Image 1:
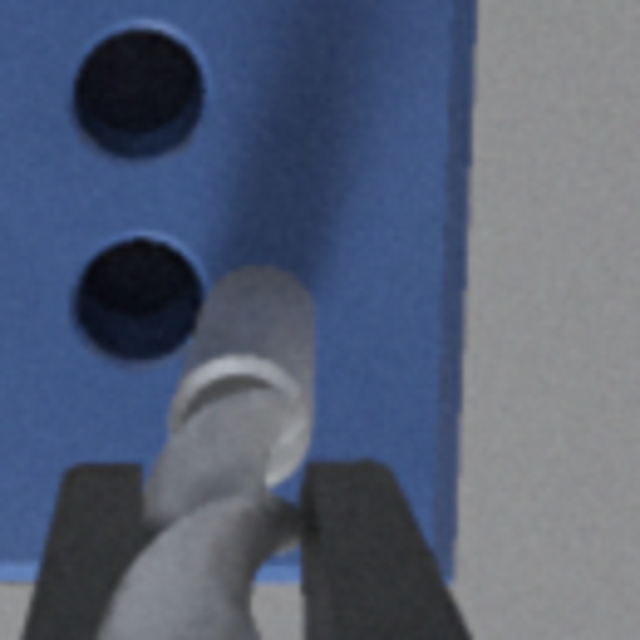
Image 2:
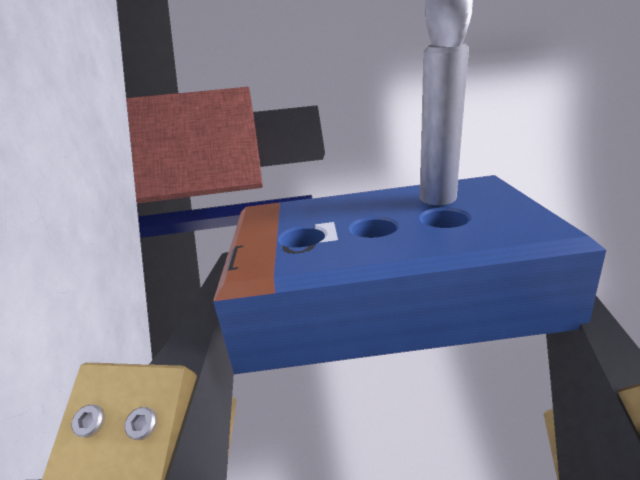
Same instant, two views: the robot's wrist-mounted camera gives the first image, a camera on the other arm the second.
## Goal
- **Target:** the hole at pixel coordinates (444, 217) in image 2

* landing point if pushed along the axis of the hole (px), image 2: (437, 202)
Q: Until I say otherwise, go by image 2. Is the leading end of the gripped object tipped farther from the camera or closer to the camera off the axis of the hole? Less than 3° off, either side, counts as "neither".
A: farther
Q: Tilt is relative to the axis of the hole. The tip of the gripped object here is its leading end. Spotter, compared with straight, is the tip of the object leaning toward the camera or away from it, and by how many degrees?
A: Away from the camera, 5°
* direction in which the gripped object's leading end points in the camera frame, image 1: [0.23, -0.26, 0.94]
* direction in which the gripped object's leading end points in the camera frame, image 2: [0.11, 0.84, 0.53]
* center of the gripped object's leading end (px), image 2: (437, 200)
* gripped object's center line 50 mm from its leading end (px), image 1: (218, 542)
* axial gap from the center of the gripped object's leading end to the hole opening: 0 mm
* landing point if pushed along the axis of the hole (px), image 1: (258, 316)
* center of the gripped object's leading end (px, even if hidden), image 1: (258, 318)
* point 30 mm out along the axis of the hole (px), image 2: (449, 47)
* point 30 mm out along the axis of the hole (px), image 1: (143, 406)
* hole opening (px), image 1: (139, 301)
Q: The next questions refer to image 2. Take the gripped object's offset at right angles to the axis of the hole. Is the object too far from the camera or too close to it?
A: Too far from the camera, by 8 mm.
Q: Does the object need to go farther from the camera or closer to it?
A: Closer to the camera, by 8 mm.
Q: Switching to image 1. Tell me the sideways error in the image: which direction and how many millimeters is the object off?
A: Right, 8 mm
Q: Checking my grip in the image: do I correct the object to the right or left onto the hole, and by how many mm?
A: Left, 8 mm
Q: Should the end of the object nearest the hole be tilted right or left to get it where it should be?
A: left
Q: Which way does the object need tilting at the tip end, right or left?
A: Left
